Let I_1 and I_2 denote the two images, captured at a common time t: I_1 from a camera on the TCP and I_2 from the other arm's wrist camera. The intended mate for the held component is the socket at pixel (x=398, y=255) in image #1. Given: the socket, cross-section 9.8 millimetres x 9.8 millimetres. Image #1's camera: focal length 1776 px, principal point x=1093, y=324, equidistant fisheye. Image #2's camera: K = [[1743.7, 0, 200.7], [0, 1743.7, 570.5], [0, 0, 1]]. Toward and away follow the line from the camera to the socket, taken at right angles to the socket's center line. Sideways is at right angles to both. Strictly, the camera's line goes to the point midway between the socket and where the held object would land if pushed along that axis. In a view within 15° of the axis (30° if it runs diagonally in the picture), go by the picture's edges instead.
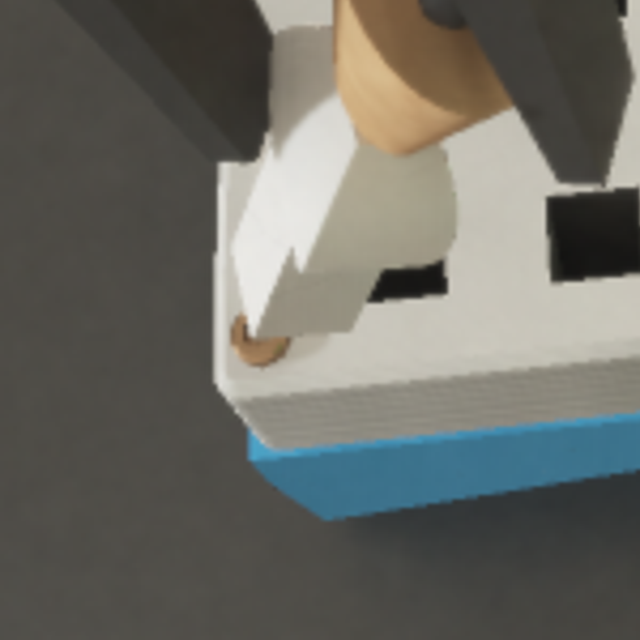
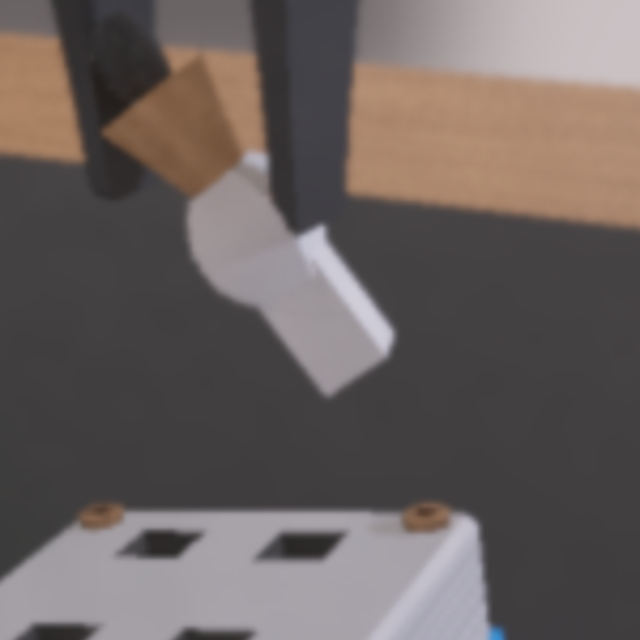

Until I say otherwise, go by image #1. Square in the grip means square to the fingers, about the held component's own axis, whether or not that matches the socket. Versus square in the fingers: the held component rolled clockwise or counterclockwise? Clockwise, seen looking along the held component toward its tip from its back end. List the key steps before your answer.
Across its tip, its midline runs from x=242, y=295 to x=336, y=289
Square in the fingers, that would run from x=245, y=269 to x=333, y=314
So it's rolled about 35° counterclockwise
=> counterclockwise

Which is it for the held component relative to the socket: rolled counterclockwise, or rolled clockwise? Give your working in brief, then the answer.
Across its tip, its midline runs from x=242, y=295 to x=336, y=289
Matched to the socket, that would run from x=241, y=285 to x=337, y=298
So it's rolled about 12° counterclockwise
=> counterclockwise

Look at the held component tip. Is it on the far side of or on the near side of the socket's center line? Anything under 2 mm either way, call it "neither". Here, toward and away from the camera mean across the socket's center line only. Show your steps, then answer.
Image #1: tip at x=289, y=292, socket at x=398, y=255
Image #2: tip at x=360, y=365, socket at x=301, y=545
Let g be the gap along the axis, d the offset away from image #1's camera, and s the offset to the right in image #1
s ≈ -10.8 mm
In image #1 it looks 1.2 mm out along the axis: 0.46 g + 0.89 d + 0.06 s = 1.2
In image #2 it looks 21.6 mm out along the axis: 0.94 g - 0.35 d = 21.6
Solving: g = 19.9 mm, d = -8.2 mm
=> near side
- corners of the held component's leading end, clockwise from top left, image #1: x=233, y=251, x=325, y=247, x=346, y=332, x=252, y=339
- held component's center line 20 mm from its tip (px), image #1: x=349, y=159
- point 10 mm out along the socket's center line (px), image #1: x=379, y=211
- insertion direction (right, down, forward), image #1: [-0.16, 0.38, 0.91]
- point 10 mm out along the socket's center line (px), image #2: x=290, y=471
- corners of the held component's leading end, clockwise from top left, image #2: x=337, y=373, x=392, y=336, x=385, y=357, x=328, y=395
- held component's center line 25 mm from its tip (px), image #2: x=241, y=206
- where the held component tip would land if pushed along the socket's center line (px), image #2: x=379, y=511
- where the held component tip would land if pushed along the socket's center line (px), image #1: x=339, y=374

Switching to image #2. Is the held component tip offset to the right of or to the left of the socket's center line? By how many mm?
10.6 mm right

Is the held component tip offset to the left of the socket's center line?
no
